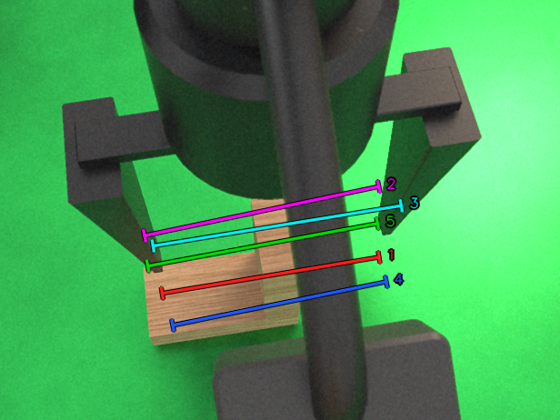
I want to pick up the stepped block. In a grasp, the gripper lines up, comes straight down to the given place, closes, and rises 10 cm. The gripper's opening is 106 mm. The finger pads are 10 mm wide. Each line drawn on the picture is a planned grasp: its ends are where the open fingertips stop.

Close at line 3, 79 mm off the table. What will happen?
The fingers miss it, and close on air.
